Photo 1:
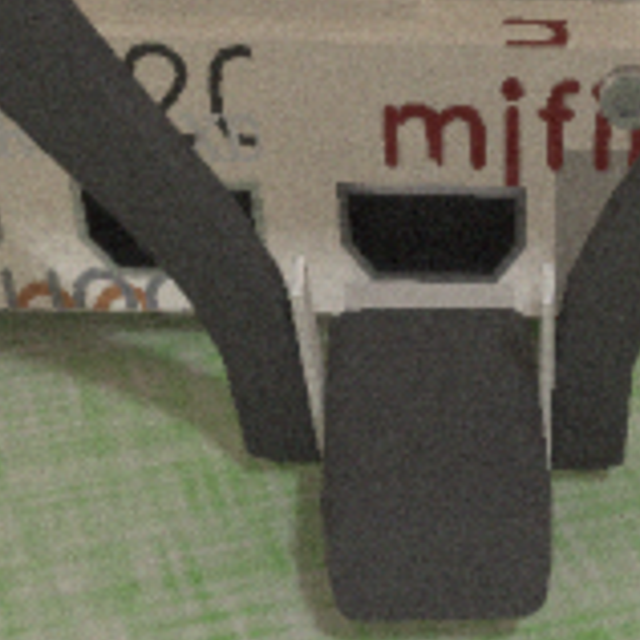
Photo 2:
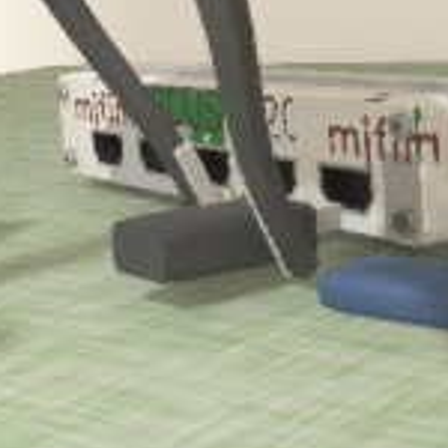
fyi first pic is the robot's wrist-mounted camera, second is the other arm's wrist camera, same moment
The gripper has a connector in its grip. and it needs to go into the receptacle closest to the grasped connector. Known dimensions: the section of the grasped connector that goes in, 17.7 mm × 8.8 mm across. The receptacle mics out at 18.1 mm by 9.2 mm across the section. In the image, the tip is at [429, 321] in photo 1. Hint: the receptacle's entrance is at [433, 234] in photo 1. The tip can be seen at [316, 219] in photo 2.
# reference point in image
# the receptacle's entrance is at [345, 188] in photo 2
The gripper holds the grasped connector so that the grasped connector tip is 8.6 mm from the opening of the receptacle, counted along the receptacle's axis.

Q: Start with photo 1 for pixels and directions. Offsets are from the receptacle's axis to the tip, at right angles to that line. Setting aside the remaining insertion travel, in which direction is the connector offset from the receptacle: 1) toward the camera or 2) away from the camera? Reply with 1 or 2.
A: 2
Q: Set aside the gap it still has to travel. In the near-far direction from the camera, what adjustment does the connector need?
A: Move it nearer the camera.
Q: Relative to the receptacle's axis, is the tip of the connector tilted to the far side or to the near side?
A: Far side
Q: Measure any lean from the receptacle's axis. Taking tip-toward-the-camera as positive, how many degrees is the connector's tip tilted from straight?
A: -3 degrees
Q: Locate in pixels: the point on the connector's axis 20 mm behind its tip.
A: [433, 414]
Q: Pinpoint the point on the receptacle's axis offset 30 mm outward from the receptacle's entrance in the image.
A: [422, 380]
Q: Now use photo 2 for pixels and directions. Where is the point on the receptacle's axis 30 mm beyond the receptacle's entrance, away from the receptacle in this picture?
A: [236, 211]
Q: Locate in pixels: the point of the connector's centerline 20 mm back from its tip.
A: [246, 232]
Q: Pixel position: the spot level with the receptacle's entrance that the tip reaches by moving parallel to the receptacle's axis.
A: [346, 212]
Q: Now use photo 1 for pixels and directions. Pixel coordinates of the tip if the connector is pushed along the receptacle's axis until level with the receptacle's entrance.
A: [432, 281]
